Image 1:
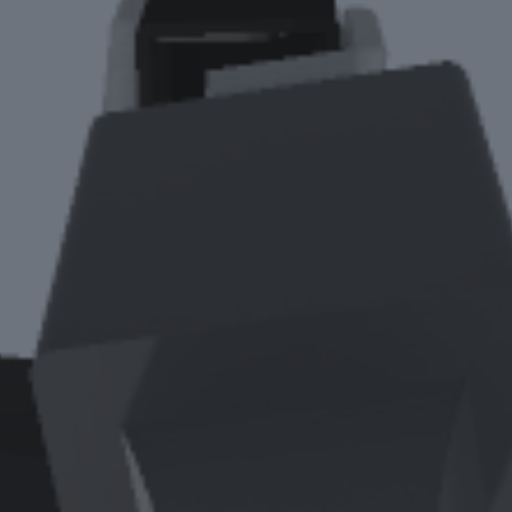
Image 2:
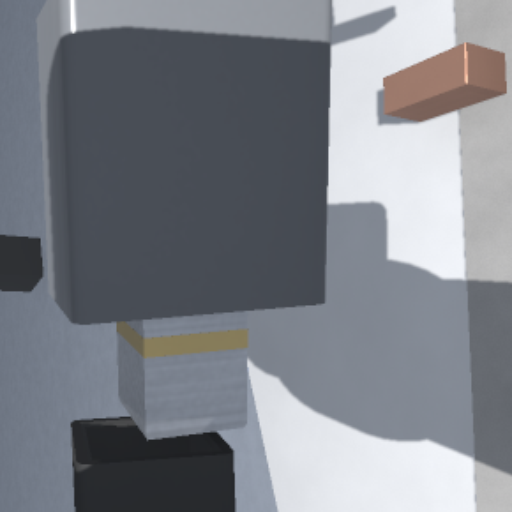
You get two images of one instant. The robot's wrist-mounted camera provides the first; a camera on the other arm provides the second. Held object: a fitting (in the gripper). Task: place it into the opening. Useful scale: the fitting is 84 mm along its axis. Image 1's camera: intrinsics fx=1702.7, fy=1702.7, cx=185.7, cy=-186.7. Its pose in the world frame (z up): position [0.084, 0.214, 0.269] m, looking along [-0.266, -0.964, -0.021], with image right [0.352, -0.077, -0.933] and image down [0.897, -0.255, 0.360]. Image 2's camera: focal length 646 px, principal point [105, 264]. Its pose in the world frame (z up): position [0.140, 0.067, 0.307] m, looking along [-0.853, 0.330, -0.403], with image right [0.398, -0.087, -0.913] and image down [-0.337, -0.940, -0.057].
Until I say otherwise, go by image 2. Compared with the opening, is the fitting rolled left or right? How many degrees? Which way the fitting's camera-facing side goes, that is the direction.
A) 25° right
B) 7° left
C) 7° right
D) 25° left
C
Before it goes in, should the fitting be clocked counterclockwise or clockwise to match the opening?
clockwise
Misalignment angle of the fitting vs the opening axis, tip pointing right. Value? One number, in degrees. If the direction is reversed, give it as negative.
-1
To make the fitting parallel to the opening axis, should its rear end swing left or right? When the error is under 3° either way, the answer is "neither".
neither
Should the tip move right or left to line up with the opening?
Left
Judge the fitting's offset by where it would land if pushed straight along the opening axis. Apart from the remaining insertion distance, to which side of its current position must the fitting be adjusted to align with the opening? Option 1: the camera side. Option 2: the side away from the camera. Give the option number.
1
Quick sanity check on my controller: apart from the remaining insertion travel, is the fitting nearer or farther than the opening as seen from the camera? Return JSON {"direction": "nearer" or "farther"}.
{"direction": "farther"}
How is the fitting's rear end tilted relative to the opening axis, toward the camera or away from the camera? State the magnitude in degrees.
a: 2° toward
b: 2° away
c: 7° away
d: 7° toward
d
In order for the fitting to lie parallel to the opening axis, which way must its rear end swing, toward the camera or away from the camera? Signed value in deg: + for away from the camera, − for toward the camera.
+7
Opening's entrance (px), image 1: [240, 120]
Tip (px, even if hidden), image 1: [291, 124]
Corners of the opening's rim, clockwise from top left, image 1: [155, 43], [319, 38], [325, 196], [163, 201]
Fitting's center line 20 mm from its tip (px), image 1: [296, 242]
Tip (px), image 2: [179, 415]
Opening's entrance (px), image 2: [145, 435]
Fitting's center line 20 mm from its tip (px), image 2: [177, 246]
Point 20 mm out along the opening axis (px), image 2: [138, 264]
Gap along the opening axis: 2.0 mm
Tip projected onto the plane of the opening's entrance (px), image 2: [180, 432]
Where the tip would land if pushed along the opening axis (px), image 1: [291, 116]
